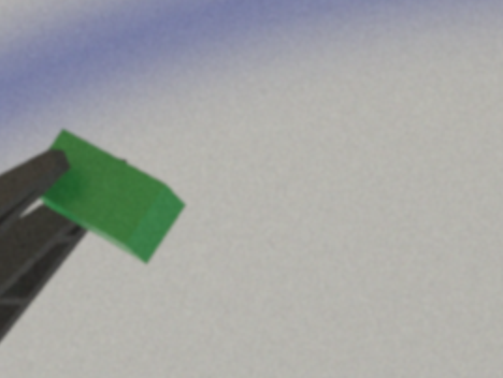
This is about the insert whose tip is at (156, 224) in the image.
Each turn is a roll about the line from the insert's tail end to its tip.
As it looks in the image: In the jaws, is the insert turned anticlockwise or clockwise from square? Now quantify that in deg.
Clockwise, 23.3°
